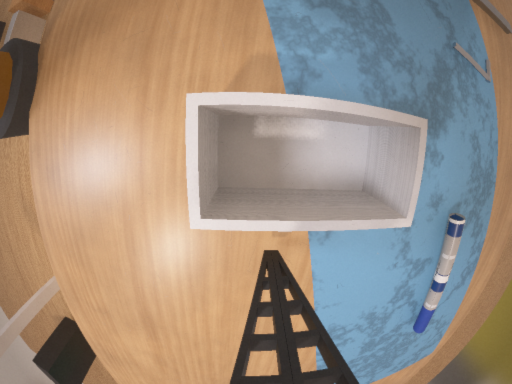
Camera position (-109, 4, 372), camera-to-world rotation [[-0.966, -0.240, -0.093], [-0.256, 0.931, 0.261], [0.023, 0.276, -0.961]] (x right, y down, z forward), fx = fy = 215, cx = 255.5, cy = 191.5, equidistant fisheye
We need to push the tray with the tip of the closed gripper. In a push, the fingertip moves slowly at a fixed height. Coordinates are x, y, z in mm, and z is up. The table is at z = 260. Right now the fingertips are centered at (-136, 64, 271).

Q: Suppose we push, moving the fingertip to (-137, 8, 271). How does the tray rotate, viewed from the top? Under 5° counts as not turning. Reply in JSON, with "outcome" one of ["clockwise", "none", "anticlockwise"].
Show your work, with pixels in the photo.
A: The push goes from (270, 253) to (303, 153).
In the photo, it goes mostly up.
The center of mass is at (305, 157). Projected to the push's height, it's at (300, 155).
The push's line passes through the center of mass.
Pushing up, through the center of mass, slides it with almost no turn.
Answer: {"outcome": "none"}
